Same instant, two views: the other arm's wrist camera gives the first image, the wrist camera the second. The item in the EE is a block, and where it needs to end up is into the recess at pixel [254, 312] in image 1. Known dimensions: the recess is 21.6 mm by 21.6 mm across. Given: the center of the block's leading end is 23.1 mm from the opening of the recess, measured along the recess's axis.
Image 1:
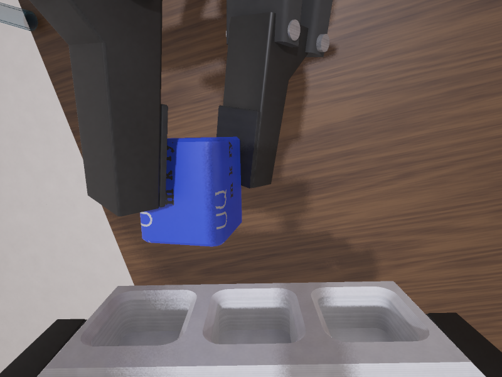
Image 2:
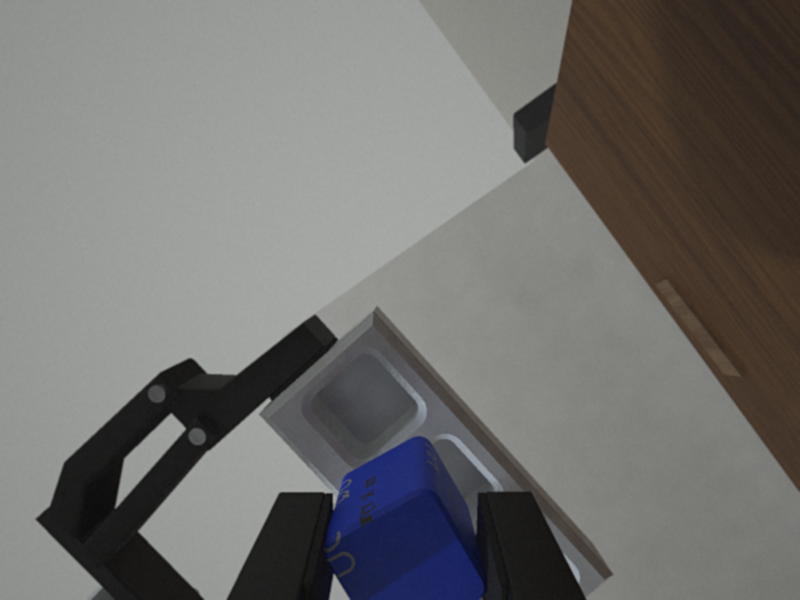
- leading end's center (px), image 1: (196, 231)
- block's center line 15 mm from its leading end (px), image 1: (192, 174)
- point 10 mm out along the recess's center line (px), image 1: (253, 277)
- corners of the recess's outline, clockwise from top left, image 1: (218, 292), (288, 291), (299, 337), (208, 338)
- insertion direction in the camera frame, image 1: [0.02, 0.98, 0.18]
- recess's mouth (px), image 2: (442, 494)
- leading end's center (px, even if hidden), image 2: (405, 496)
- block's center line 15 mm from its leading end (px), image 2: (405, 537)
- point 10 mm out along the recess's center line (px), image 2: (445, 514)
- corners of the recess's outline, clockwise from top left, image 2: (382, 491), (446, 436), (502, 497), (438, 551)
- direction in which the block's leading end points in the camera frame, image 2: [0.01, -0.08, 1.00]
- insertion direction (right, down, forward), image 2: [0.01, -0.08, 1.00]
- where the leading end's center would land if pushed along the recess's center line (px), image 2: (404, 452)
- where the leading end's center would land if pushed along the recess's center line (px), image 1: (200, 312)
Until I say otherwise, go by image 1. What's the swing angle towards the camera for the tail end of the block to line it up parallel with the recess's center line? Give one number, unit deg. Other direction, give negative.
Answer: 0
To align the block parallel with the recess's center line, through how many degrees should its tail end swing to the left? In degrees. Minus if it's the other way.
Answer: 0
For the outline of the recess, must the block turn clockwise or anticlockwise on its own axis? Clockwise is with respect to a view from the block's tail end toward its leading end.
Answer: anticlockwise
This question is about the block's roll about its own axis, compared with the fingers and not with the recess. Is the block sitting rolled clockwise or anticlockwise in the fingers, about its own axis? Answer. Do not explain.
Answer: anticlockwise
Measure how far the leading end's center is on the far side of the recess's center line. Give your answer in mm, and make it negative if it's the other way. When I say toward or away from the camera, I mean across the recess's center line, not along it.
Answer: 2
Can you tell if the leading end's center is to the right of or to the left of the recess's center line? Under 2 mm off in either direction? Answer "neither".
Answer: left
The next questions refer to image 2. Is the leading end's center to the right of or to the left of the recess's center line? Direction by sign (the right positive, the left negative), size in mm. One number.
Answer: -9
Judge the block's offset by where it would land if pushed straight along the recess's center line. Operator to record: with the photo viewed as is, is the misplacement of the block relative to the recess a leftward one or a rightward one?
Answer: Leftward
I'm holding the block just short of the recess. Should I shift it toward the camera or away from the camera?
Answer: I should shift it away from the camera.
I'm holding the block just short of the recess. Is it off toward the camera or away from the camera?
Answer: It's off toward the camera.
